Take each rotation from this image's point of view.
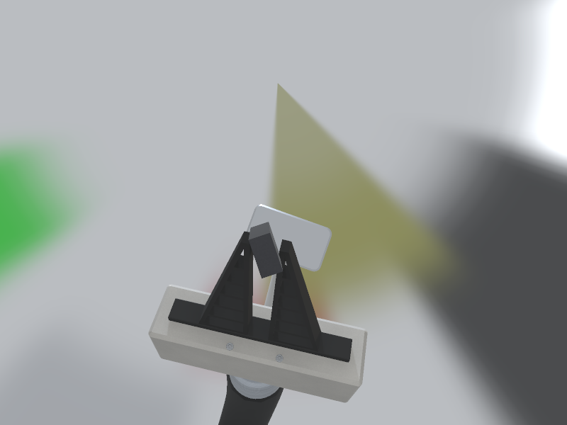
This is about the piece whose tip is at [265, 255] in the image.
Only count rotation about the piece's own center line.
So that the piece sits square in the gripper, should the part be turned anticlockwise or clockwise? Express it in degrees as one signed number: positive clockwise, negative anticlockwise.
30

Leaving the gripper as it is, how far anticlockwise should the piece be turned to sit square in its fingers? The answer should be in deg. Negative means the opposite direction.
-30
